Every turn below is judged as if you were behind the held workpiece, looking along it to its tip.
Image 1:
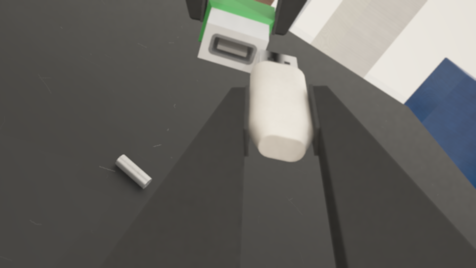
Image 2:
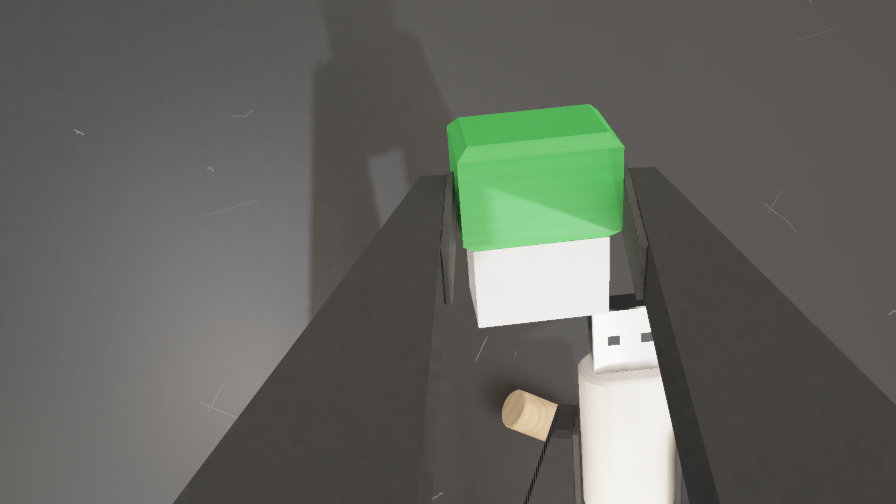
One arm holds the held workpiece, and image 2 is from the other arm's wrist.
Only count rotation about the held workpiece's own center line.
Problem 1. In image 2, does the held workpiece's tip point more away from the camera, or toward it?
Toward
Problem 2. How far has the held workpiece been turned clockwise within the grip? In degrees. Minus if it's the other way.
15.8
